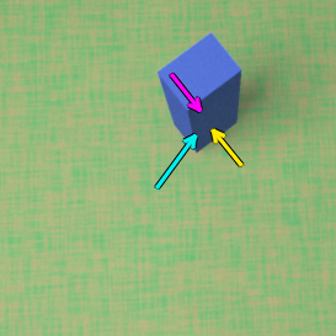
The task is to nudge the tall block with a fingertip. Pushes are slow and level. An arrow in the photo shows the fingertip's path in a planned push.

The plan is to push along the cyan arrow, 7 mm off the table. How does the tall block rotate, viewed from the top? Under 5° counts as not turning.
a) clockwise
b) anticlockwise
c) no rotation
c

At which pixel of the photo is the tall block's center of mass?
(202, 101)

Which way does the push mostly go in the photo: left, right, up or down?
up

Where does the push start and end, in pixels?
From (157, 187) to (194, 136)
